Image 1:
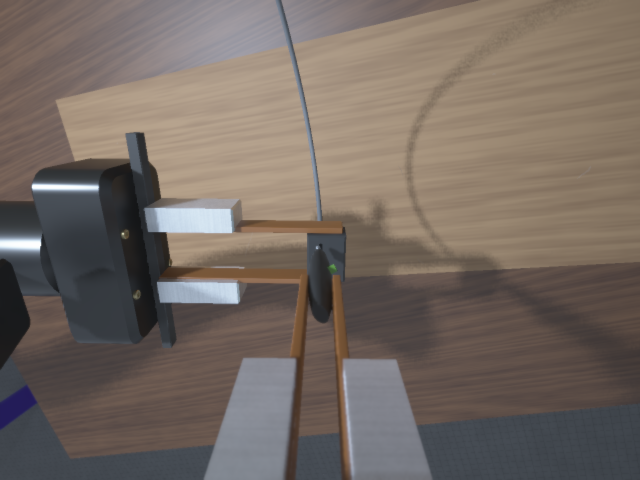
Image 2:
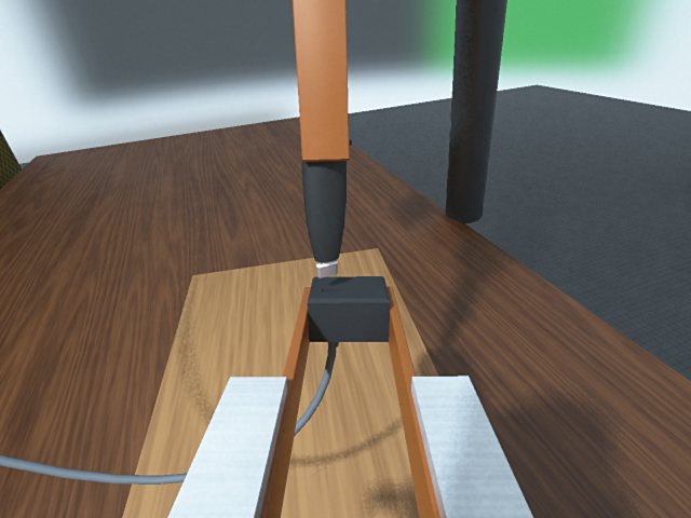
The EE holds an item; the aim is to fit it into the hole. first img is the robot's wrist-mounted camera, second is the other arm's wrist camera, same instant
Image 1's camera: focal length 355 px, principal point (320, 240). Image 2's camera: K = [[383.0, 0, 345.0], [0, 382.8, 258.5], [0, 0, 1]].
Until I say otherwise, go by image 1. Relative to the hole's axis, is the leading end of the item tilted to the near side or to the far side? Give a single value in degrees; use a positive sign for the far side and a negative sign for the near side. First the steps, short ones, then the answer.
If it were straight, the item would be seen about 22° from end-on
It's seen about 22° from end-on
Its rear end leans 22 - 22 = 0°
Final answer: 0
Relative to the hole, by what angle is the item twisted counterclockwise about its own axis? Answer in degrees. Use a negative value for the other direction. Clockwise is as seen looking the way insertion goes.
29
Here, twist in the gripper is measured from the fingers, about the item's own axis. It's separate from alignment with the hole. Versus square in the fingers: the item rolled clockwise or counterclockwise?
counterclockwise
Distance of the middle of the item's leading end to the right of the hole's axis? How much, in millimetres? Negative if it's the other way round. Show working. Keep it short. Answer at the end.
Leading end at (320, 251), hole at (320, 250)
Gap along the axis ≈ 5.6 mm
Pushed straight in, it lands at (320, 247)
Its miss has a component of 0.1 px right
Scale that way ≈ 1.88 px/mm
Offset = 0.1 / 1.88 = 0.1 mm
Final answer: 0.1
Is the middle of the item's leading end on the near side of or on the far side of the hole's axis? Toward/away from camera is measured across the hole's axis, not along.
near side
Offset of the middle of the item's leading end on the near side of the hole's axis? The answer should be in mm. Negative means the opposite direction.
1.5
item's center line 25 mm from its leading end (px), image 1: (320, 272)
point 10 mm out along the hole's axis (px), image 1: (320, 257)
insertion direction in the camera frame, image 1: [0.01, -0.35, 0.94]
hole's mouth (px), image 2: (332, 290)
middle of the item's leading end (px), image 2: (327, 275)
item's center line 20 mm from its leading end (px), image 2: (325, 218)
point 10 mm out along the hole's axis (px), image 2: (331, 263)
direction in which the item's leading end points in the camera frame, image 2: [0.01, 0.94, 0.35]
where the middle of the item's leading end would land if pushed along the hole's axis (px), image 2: (327, 290)
